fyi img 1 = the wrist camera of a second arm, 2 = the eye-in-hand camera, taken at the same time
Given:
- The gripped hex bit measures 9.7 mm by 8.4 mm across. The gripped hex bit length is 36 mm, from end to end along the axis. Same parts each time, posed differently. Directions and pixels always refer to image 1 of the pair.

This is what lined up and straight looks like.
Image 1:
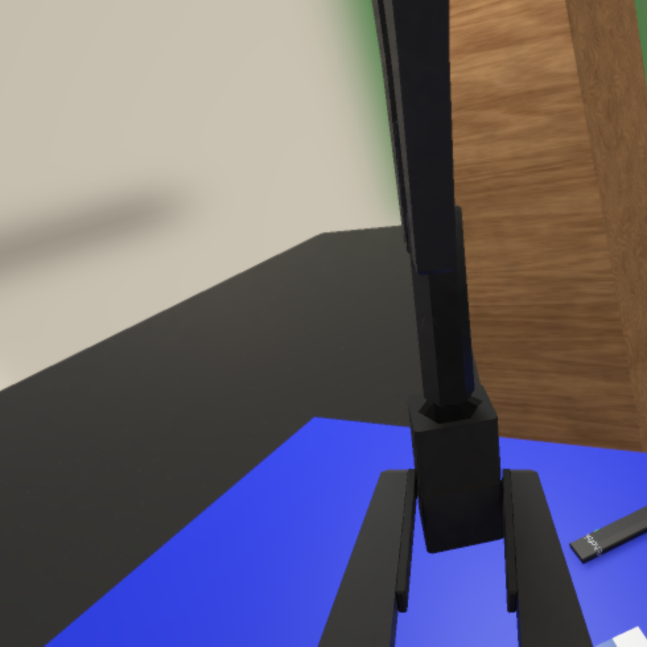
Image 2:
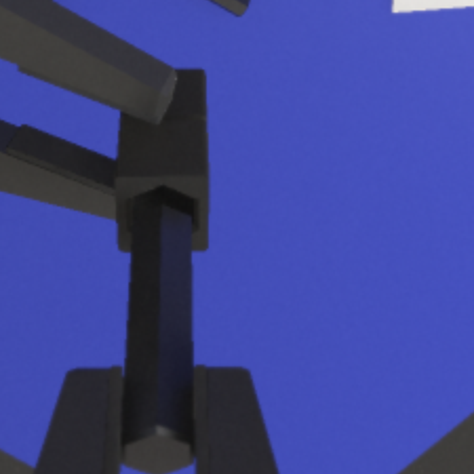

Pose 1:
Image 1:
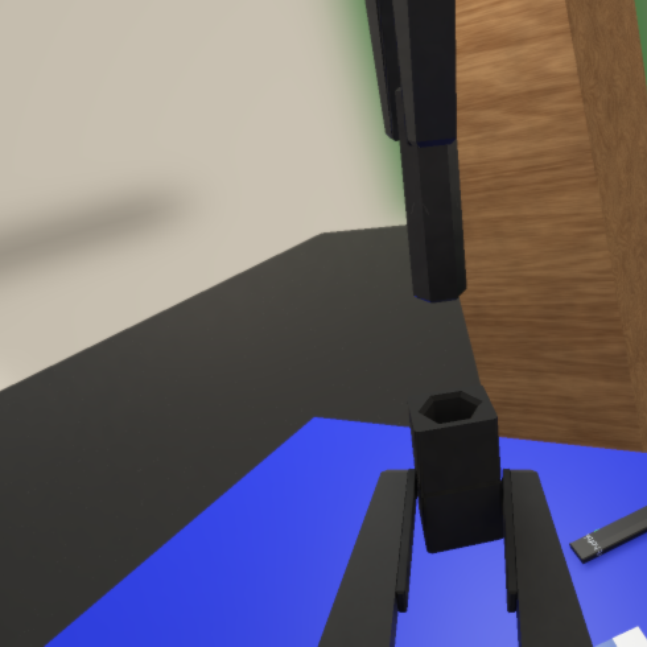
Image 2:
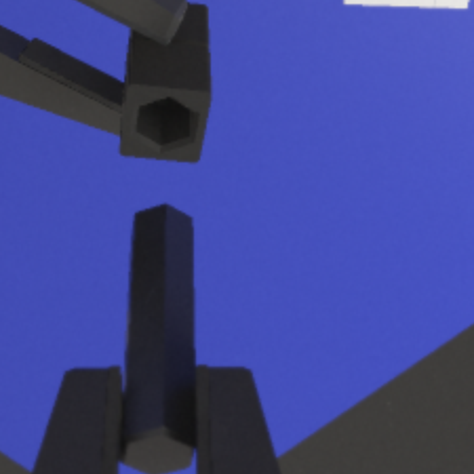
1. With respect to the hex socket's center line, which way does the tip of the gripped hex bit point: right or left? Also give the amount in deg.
0°
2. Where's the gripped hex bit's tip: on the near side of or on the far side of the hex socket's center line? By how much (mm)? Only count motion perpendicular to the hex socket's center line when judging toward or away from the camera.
0.2 mm to the near side
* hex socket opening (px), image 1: (450, 406)
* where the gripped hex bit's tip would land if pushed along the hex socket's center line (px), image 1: (450, 407)
